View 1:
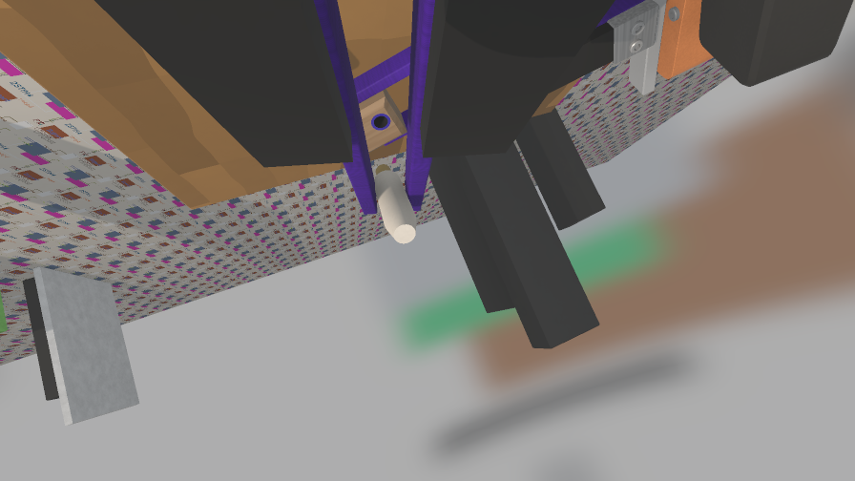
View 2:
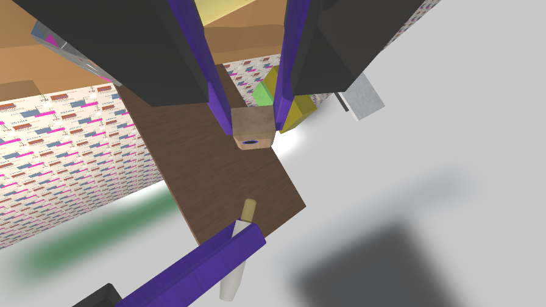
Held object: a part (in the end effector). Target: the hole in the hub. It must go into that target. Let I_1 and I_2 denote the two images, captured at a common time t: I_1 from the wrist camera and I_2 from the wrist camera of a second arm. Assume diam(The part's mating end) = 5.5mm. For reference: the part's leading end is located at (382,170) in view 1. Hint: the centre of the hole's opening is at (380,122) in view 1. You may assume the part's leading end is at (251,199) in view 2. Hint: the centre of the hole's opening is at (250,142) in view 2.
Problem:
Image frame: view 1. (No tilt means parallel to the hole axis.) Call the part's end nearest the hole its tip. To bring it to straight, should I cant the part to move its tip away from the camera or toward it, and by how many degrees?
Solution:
Tip toward the camera, 21°

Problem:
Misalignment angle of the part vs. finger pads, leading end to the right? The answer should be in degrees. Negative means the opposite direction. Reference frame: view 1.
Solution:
-6
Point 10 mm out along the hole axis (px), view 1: (385,137)
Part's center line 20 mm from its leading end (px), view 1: (391,194)
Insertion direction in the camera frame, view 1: [-0.25, -0.79, 0.56]
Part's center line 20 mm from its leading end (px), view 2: (240,241)
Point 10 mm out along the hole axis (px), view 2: (252,162)
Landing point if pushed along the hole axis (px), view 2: (246,144)
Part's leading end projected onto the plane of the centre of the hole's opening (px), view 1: (370,122)

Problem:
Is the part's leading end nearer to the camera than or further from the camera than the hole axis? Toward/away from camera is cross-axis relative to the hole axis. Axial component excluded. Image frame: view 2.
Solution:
Further

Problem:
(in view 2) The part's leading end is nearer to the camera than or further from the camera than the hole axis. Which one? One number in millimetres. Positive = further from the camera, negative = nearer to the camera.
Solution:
3.8
